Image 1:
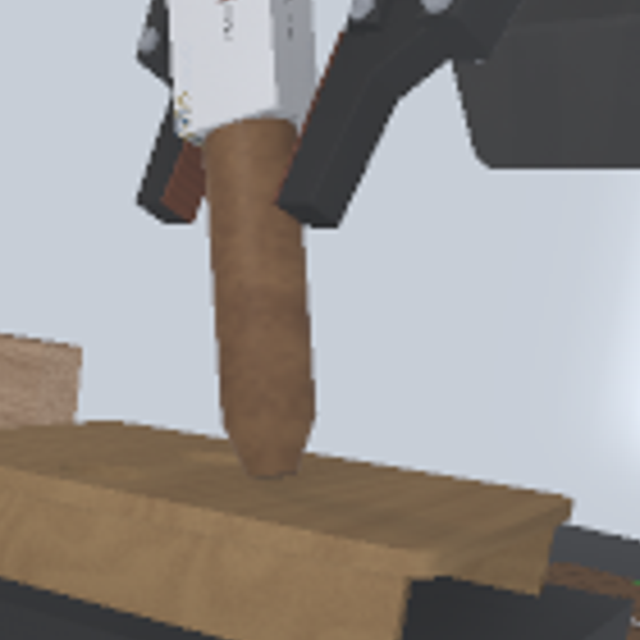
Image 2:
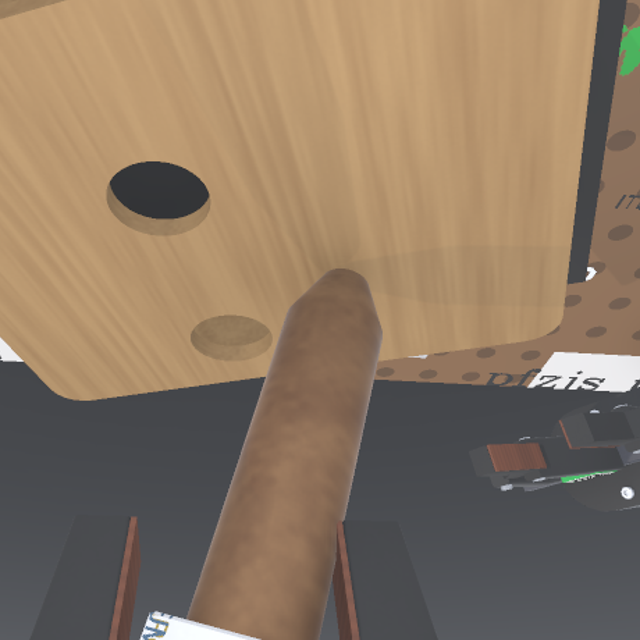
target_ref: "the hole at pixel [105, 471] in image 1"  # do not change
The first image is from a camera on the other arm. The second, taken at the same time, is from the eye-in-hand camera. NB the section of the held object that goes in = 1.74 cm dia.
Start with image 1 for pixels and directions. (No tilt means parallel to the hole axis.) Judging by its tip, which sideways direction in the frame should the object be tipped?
Left
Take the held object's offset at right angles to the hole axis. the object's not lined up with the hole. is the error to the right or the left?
to the right
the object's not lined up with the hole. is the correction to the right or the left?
to the left
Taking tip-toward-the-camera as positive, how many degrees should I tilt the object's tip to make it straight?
-12 degrees
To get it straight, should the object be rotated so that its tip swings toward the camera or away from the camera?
Away from the camera
